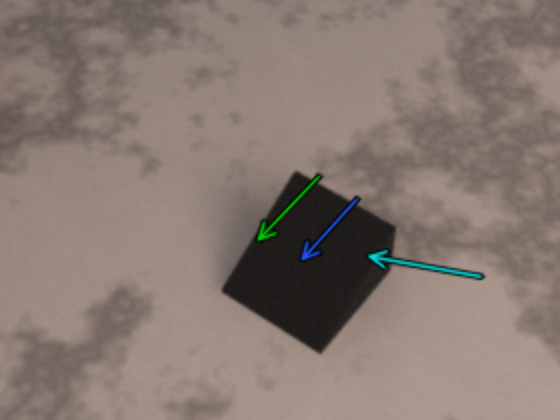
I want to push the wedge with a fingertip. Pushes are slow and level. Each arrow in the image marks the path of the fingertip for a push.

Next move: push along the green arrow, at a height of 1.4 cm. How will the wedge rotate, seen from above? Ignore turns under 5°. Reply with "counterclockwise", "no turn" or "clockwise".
counterclockwise
